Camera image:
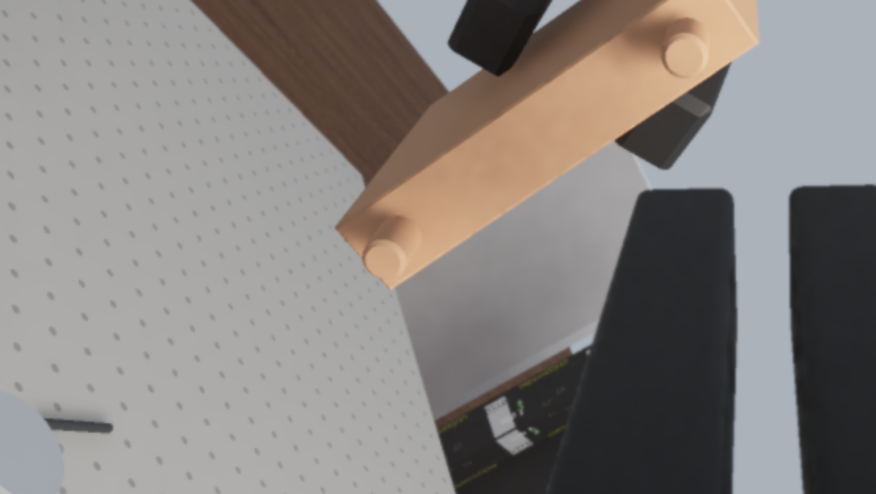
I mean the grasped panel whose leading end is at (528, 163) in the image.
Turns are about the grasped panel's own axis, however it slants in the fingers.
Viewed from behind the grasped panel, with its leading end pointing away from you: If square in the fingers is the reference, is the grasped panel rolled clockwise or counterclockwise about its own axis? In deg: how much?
counterclockwise, 24°

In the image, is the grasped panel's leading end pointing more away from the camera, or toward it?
toward

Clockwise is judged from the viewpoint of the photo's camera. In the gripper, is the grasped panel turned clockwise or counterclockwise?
clockwise

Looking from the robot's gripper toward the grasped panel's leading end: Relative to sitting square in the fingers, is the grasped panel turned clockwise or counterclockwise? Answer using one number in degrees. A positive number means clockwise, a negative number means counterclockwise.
-24
